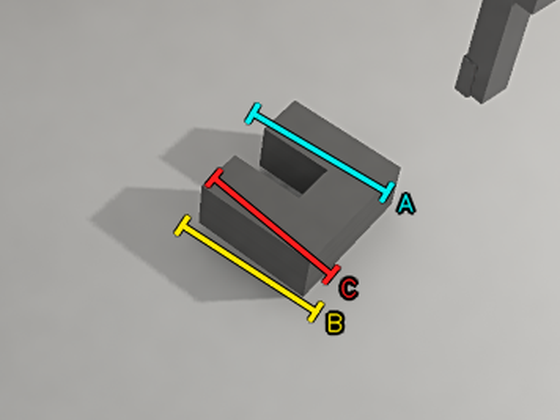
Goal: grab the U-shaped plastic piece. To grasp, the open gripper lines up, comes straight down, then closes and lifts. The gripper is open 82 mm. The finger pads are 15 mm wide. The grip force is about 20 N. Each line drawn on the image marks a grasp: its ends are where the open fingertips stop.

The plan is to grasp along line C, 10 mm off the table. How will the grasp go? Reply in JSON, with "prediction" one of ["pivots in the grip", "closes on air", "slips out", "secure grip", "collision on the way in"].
{"prediction": "secure grip"}
